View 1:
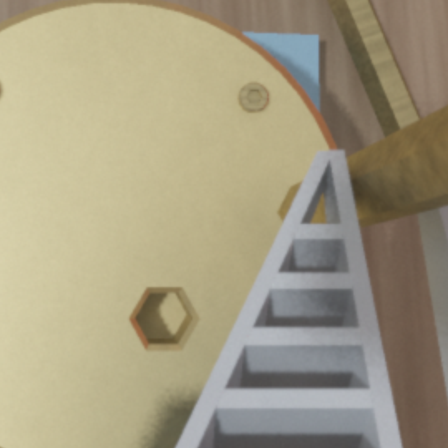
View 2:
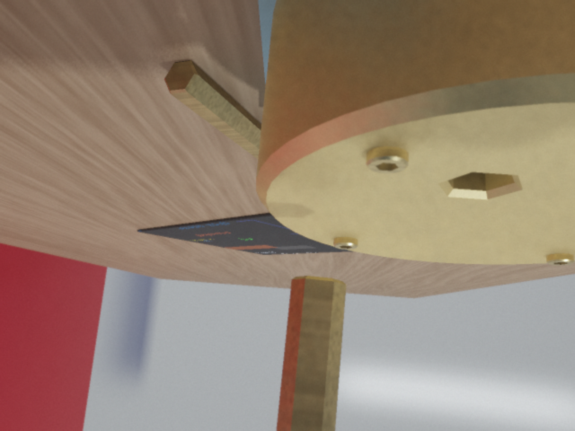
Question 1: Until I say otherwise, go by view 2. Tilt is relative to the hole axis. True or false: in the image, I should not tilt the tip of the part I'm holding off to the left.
False

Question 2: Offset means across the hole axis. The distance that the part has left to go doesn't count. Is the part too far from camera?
Yes

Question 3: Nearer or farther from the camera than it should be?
farther

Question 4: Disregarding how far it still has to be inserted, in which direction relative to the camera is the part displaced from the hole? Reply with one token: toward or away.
away

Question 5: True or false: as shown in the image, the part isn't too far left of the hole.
False

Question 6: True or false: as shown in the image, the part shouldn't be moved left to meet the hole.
True

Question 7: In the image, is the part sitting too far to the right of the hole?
No

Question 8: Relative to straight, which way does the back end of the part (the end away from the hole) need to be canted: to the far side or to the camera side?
Camera side

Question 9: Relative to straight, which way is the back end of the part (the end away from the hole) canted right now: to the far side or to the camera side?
Far side

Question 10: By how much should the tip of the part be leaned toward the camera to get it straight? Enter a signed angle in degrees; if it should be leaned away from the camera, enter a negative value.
-3°
